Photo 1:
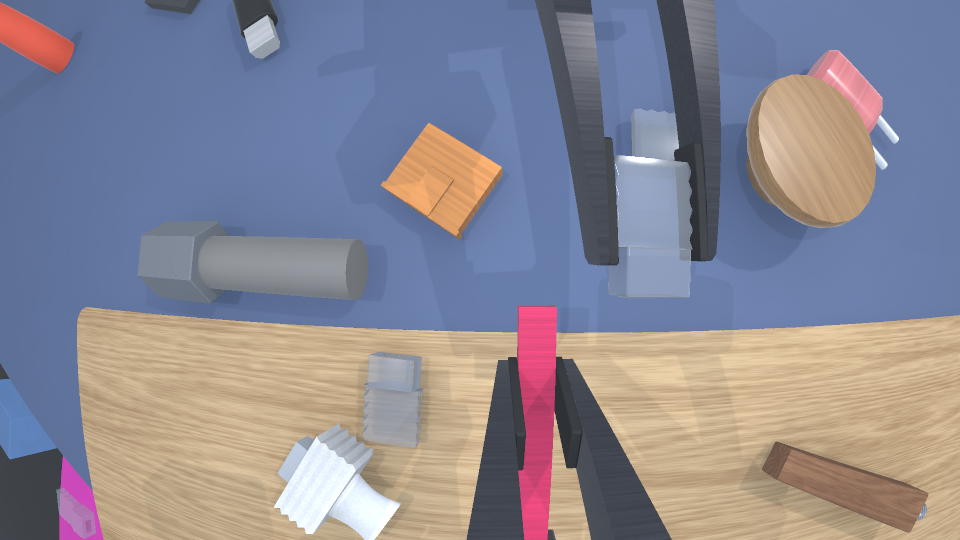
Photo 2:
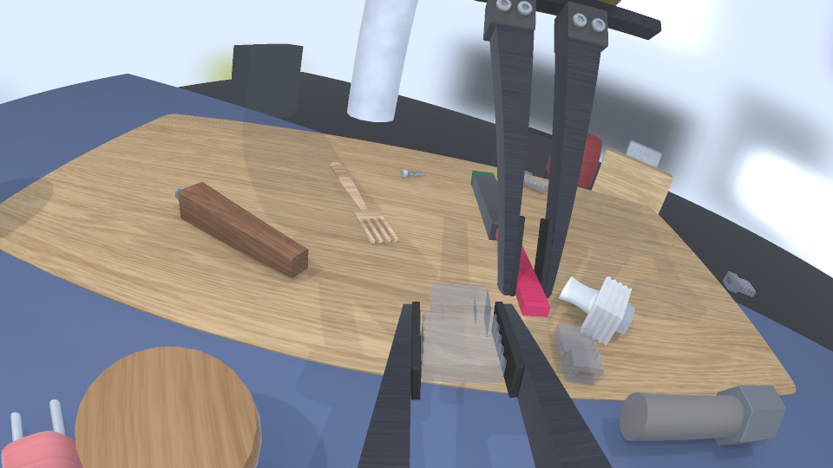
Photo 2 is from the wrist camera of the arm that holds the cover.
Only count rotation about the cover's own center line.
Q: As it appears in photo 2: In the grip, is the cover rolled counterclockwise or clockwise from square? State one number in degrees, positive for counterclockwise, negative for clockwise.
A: 0
